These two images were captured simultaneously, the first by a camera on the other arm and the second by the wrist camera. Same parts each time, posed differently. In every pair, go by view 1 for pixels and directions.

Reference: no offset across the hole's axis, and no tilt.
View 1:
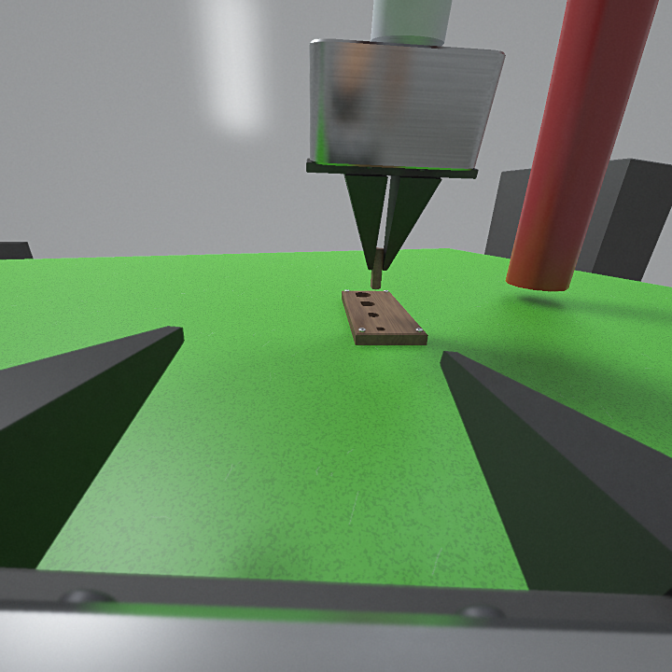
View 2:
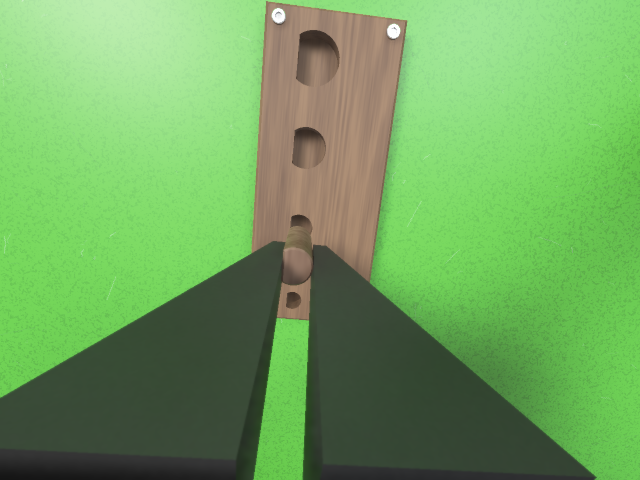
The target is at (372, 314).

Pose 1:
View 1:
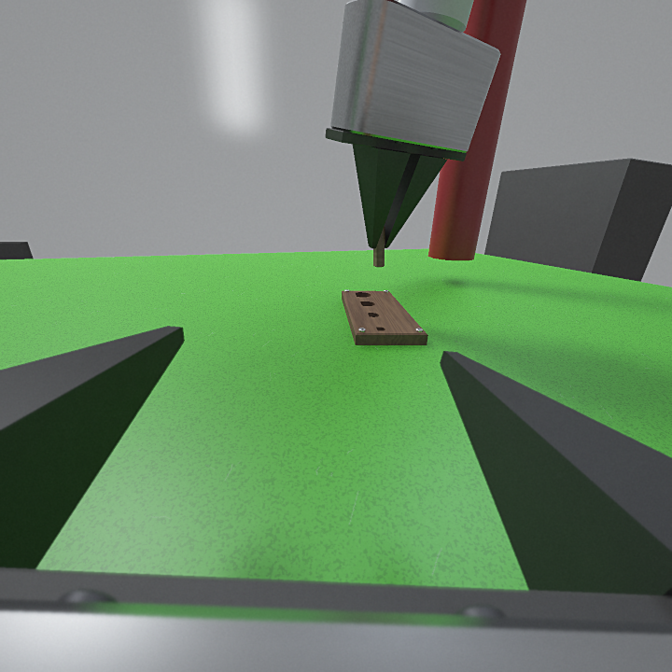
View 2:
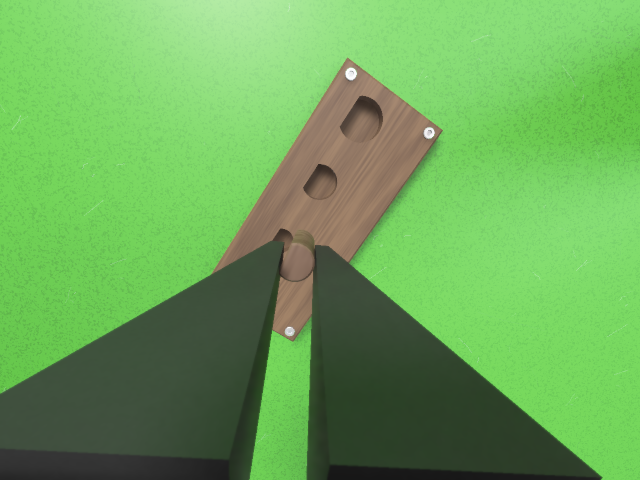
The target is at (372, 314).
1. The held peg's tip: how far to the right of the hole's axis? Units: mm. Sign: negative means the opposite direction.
1.7
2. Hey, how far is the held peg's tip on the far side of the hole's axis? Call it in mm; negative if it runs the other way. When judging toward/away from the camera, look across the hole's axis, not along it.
13.0
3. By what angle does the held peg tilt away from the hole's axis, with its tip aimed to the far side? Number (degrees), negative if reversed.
-2
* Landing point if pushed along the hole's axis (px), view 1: (374, 310)
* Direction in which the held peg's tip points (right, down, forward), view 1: [0.04, 0.94, 0.34]

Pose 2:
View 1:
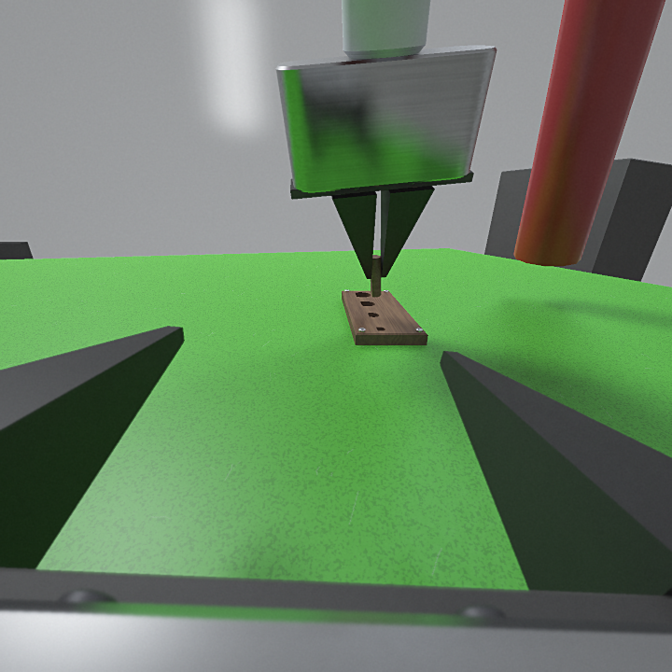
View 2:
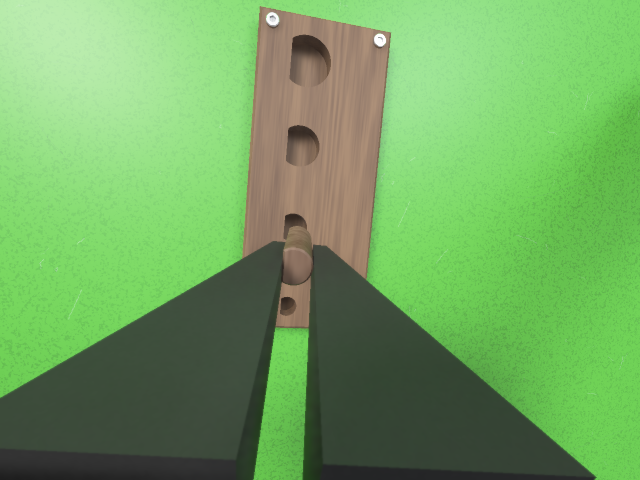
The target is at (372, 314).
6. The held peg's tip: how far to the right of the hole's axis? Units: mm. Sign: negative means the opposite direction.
0.8
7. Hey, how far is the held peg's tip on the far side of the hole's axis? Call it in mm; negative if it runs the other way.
-3.6
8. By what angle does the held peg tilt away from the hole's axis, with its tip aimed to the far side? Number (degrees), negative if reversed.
9
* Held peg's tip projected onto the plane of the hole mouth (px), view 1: (373, 316)
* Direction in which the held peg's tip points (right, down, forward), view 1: [0.08, 0.85, 0.51]

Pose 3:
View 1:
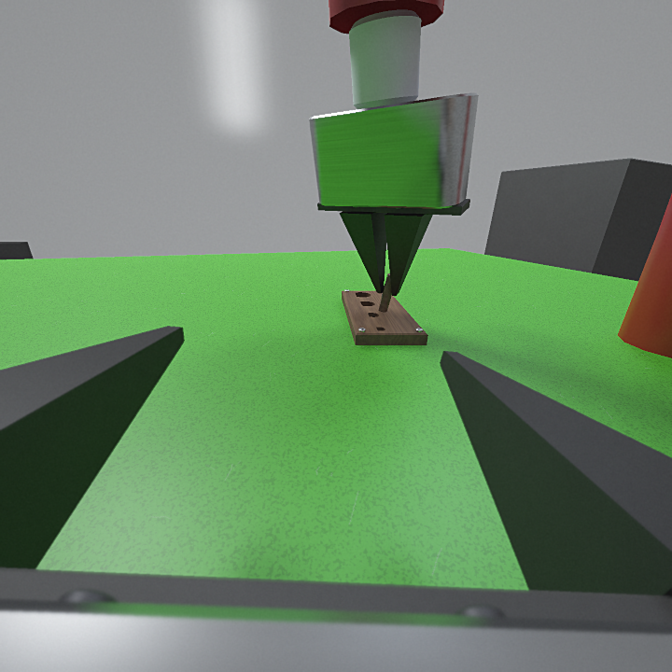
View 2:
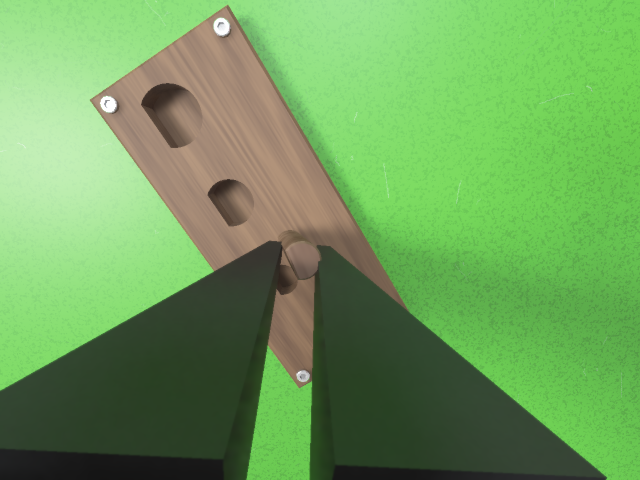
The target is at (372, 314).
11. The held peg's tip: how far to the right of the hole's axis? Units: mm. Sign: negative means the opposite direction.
7.7
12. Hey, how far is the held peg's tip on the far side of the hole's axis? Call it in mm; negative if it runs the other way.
12.4
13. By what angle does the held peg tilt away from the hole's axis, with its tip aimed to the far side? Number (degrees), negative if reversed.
-2
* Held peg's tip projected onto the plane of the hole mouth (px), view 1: (381, 311)
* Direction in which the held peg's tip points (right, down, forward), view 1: [-0.21, 0.91, 0.36]

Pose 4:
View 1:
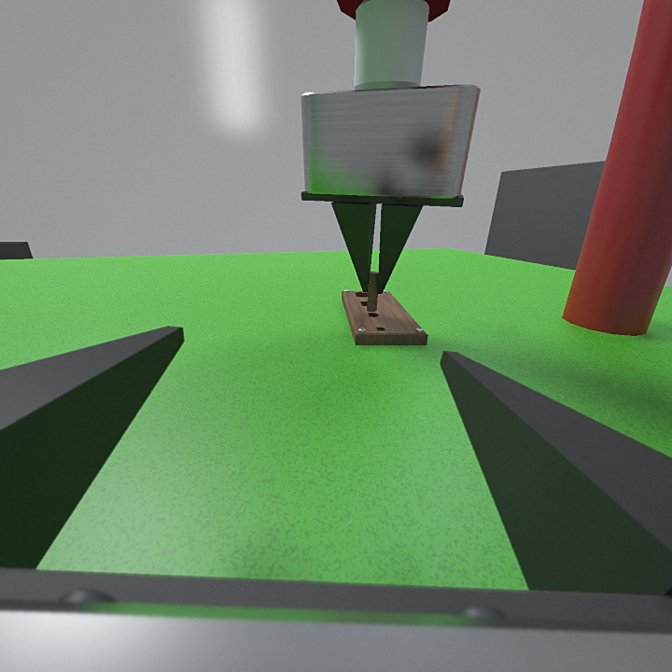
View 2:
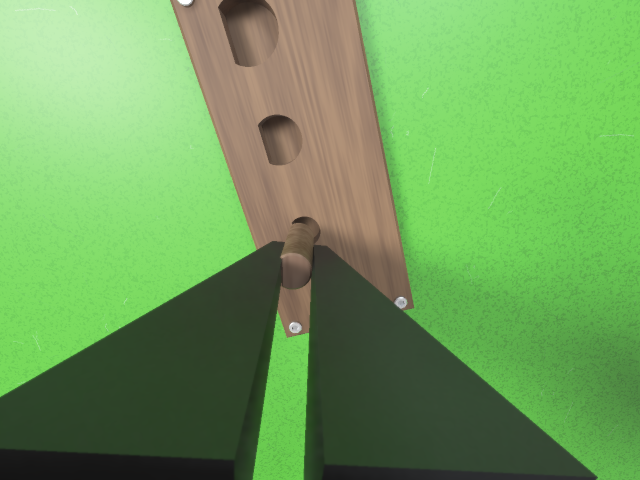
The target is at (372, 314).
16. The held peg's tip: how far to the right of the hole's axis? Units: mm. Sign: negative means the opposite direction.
-1.9
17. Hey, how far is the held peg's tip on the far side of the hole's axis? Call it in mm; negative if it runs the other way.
-0.4
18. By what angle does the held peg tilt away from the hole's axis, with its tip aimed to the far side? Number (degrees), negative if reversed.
-1
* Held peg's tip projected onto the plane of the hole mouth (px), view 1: (370, 314)
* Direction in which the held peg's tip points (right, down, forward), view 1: [-0.02, 0.93, 0.37]
